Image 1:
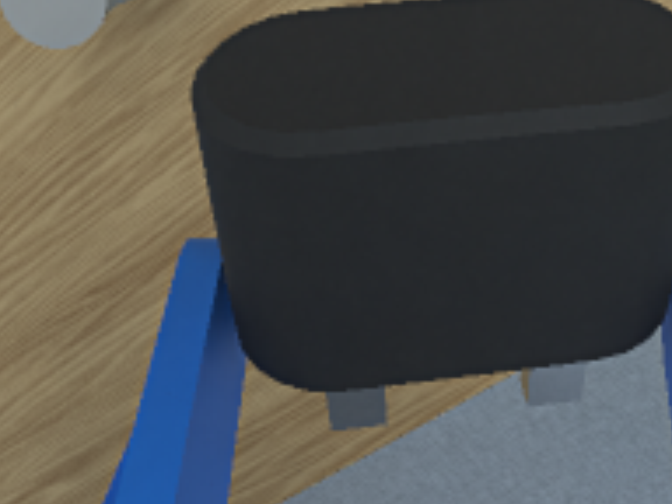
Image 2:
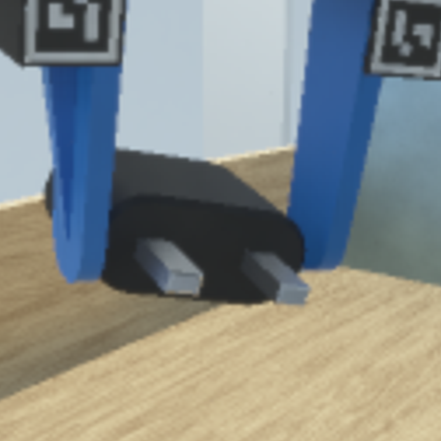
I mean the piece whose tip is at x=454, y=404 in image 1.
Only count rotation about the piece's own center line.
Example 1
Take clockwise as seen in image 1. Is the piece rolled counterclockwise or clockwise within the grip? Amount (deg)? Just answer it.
Counterclockwise, 9 degrees
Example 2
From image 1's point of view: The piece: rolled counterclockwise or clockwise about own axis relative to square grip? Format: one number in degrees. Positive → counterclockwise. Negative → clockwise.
9
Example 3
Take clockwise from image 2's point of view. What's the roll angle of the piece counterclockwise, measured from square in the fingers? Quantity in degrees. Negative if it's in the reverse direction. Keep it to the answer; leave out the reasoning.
-9
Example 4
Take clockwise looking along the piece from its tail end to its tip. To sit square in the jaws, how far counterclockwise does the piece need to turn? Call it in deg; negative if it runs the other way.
-9
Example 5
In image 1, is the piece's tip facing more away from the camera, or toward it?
Away
